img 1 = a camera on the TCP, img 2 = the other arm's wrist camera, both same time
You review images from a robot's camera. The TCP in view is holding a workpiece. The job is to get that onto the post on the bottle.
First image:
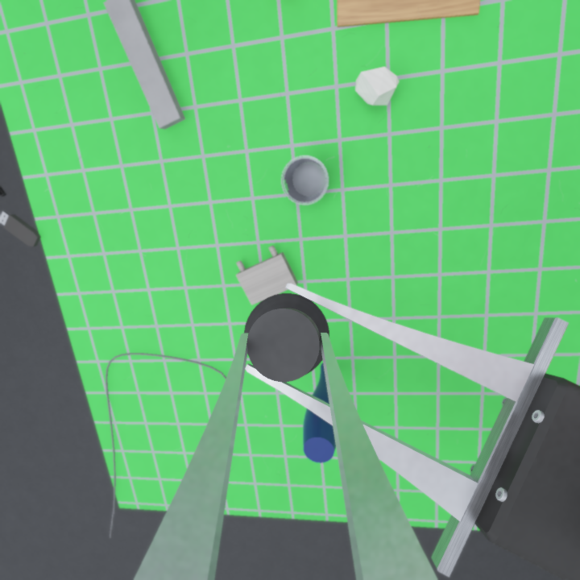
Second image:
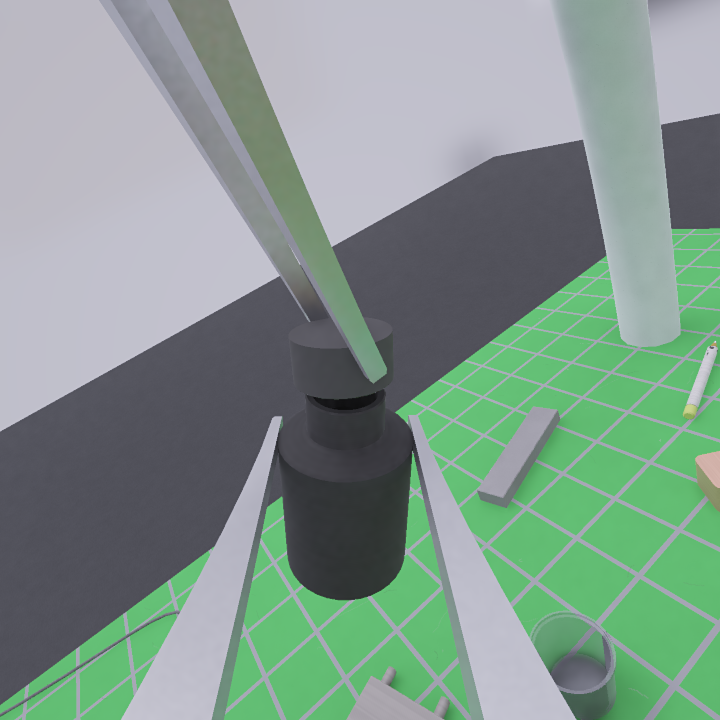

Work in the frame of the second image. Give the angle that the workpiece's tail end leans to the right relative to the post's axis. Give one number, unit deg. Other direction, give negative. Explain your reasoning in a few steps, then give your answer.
Leading end at [343, 377]
10 mm back along its center line: [341, 341]
If it were straight, that would be at [343, 343]
The difference has a component of 2.3 px to the left
At about 3.97 px/mm, that's 2.3 / 3.97 = 0.6 mm
Its tail end leans asin(0.6 / 10) = 3° that way, so its leading end points to the right
So: -3

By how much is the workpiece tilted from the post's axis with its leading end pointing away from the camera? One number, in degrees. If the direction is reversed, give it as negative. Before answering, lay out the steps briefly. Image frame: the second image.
If it were straight, the workpiece would be seen about 60° from end-on
It's seen about 67° from end-on
Its tail end leans 67 - 60 = 7° further from the camera, so its leading end points nearer to the camera
So: -7

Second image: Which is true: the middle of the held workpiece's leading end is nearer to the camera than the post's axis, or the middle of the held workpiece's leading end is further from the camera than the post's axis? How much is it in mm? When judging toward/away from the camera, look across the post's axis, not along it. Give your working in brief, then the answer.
Leading end at [343, 377], post at [345, 391]
Gap along the axis ≈ 4.4 mm
Pushed straight on, it lands at [343, 392]
Its miss has a component of 0.5 px nearer to the camera
Scale that way ≈ 1.96 px/mm
Offset = 0.5 / 1.96 = 0.3 mm
So: Nearer, 0.3 mm

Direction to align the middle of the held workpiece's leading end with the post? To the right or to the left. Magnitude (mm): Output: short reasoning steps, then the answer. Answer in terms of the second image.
Leading end at [343, 377], post at [345, 391]
Gap along the axis ≈ 4.4 mm
Pushed straight on, it lands at [343, 392]
Its miss has a component of 1.6 px to the left
Scale that way ≈ 3.77 px/mm
Offset = 1.6 / 3.77 = 0.4 mm
So: Right, 0.4 mm
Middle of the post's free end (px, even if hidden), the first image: [287, 339]
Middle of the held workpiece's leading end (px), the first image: [287, 341]
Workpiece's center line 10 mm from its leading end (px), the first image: [283, 344]
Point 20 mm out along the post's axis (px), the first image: [287, 344]
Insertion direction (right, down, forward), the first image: [-0.01, 0.03, 1.00]
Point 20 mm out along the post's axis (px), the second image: [345, 322]
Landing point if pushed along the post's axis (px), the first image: [287, 340]
